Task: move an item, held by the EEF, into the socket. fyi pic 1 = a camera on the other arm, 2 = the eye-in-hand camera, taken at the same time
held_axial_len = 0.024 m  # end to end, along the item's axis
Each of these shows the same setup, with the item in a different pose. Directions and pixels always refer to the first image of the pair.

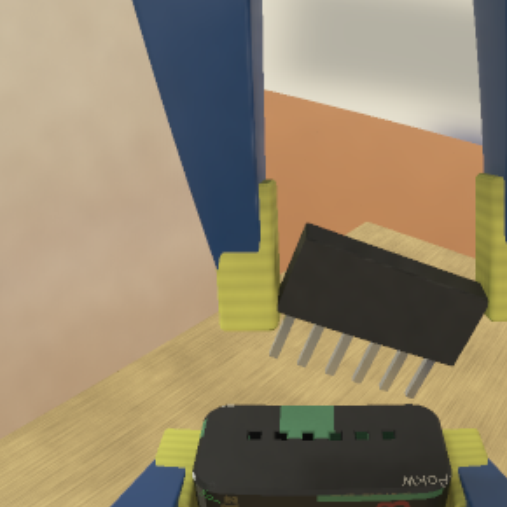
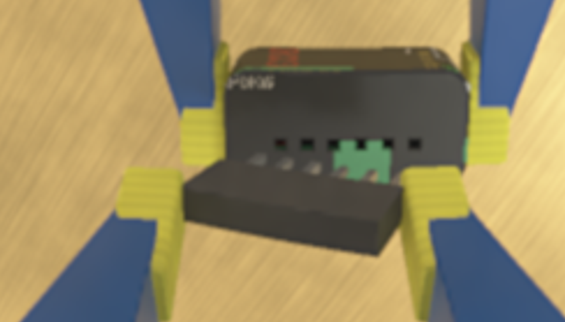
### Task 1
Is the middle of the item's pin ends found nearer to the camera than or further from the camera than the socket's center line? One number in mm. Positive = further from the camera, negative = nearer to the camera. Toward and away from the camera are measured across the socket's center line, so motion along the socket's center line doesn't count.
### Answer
-1
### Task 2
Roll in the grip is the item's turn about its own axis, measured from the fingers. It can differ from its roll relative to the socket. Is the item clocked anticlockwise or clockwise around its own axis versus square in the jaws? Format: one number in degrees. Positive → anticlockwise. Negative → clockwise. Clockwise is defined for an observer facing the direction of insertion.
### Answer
0.0
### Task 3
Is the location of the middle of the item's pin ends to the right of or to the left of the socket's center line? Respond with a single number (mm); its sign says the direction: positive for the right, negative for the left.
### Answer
4

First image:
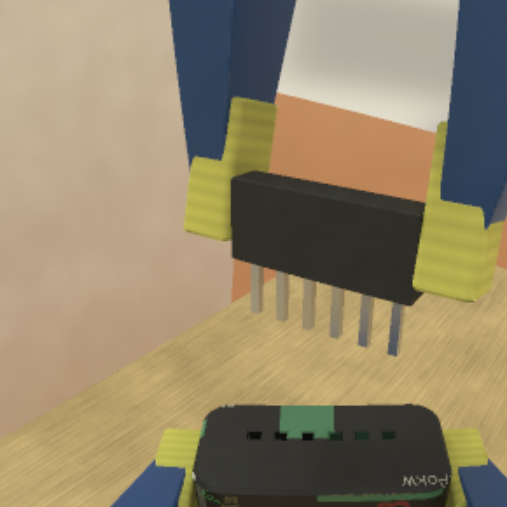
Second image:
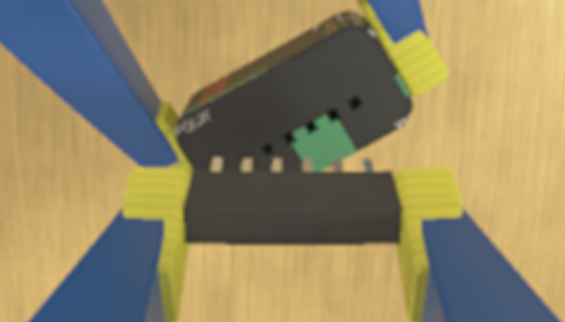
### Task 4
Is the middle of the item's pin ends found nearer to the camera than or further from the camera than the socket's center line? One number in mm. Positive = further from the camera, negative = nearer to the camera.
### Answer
-3
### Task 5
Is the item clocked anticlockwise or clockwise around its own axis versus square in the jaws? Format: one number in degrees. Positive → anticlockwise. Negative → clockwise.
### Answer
0.0
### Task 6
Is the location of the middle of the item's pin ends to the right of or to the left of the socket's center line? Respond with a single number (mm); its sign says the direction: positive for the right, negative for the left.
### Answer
0
